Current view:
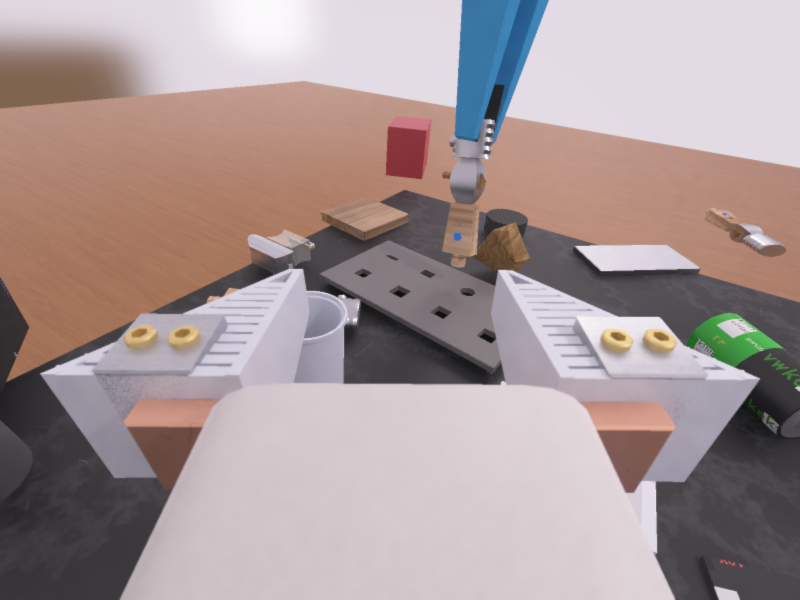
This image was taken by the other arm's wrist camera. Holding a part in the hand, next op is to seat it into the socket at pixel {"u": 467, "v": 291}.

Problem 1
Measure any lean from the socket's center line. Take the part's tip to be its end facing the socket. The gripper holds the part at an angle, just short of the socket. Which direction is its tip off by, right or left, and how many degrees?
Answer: Right, 3 degrees

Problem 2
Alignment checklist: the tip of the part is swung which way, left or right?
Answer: right

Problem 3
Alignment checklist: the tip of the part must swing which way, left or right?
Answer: left

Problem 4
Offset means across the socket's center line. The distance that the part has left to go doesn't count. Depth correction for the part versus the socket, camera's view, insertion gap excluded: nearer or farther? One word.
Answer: nearer

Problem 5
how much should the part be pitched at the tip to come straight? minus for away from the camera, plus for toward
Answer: -16°

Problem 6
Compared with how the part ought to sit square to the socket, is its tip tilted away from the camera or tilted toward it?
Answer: Toward it

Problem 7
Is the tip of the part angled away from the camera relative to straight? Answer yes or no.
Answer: no

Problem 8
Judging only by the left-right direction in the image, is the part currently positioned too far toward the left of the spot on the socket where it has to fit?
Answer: Yes

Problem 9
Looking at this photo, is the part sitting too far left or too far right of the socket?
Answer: It's sitting too far left.

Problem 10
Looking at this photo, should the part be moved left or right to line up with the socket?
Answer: It should be moved right.
